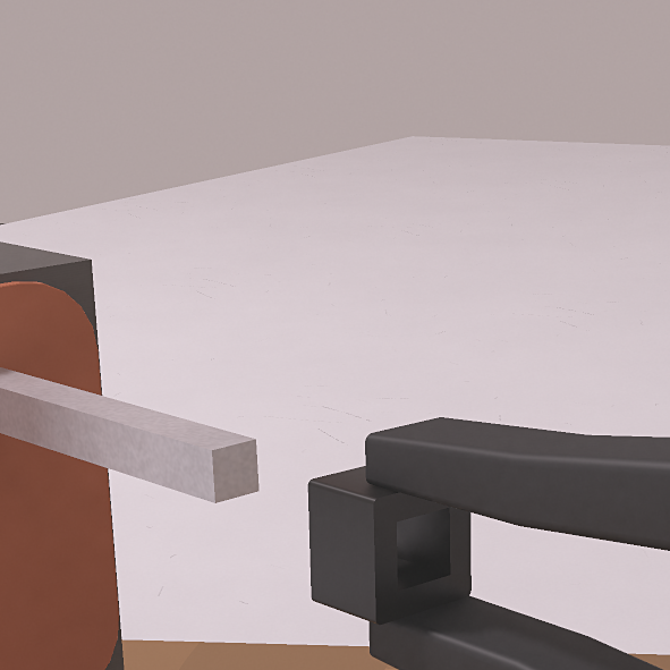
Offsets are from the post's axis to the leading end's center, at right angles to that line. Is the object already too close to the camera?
Yes
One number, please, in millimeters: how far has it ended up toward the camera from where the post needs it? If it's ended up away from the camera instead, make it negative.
+2.7 mm
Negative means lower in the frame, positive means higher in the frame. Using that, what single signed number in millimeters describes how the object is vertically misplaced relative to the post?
-2.2 mm
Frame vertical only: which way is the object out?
Toward the bottom
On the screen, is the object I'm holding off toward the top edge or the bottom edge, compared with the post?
bottom
